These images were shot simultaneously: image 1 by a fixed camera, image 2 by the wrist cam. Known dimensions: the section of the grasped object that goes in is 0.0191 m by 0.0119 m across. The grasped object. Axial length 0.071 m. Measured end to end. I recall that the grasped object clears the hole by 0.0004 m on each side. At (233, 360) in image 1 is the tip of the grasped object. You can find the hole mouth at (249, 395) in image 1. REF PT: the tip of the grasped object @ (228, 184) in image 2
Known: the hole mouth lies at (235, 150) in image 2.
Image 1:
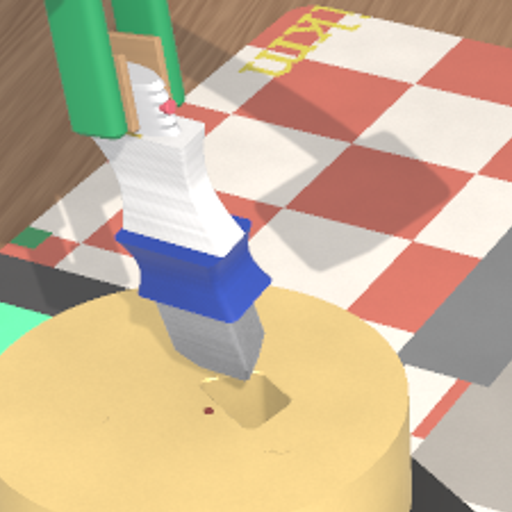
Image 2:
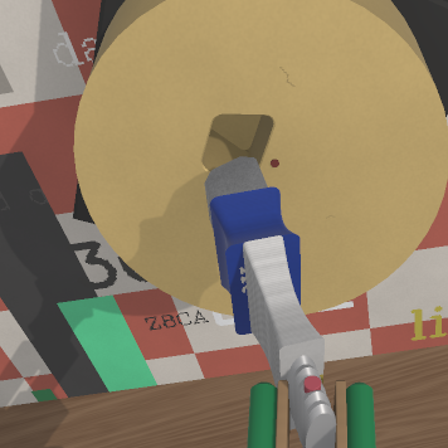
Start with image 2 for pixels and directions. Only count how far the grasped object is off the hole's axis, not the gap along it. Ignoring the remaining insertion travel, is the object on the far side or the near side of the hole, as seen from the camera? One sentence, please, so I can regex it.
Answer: It is on the far side.
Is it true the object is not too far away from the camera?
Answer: No
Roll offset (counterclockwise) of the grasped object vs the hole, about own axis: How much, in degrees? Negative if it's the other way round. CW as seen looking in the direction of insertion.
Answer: 21
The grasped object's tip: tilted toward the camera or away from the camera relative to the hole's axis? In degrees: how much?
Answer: toward, 3°
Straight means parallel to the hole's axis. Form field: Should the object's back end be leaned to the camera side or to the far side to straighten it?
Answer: The back end should be leaned 3° to the camera side.
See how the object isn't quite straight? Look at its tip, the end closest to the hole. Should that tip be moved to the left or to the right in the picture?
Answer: Right
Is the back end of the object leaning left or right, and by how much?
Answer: Right, 14°
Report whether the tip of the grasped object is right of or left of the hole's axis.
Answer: left
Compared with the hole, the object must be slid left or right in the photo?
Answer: Right
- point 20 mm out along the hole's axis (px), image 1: (242, 311)
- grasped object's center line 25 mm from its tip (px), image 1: (196, 266)
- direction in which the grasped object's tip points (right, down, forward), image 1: [0.18, 0.62, 0.76]
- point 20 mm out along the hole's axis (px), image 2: (233, 200)
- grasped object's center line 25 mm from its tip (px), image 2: (254, 257)
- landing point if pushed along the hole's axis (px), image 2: (229, 170)
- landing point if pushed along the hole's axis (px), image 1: (235, 383)
